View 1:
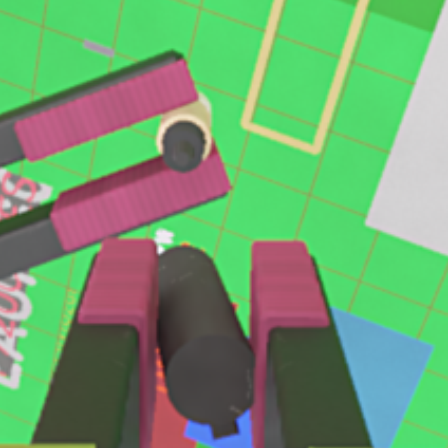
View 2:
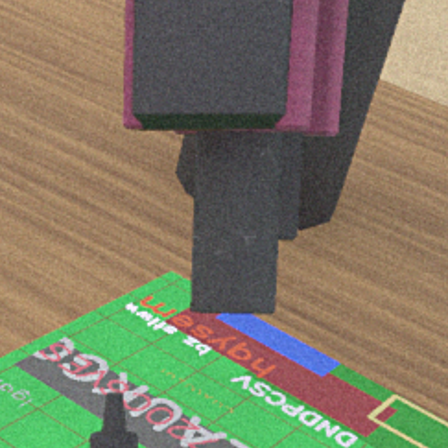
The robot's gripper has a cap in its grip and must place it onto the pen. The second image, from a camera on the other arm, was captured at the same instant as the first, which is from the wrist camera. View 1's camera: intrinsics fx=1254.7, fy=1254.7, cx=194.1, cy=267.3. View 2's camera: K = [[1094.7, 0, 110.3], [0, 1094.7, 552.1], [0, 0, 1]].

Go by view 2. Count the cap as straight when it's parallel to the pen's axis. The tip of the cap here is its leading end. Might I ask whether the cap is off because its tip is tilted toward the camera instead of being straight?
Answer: Yes
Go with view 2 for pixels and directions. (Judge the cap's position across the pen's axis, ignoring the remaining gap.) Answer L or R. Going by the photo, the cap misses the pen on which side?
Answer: R
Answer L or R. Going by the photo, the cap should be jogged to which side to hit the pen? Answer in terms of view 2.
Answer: L
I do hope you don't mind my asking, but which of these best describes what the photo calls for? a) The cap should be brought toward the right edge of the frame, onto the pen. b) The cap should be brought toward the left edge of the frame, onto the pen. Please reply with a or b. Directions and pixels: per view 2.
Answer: b
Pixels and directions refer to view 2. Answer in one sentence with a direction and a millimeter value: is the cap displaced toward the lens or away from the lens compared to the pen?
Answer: It is displaced 4.5 mm toward the lens.
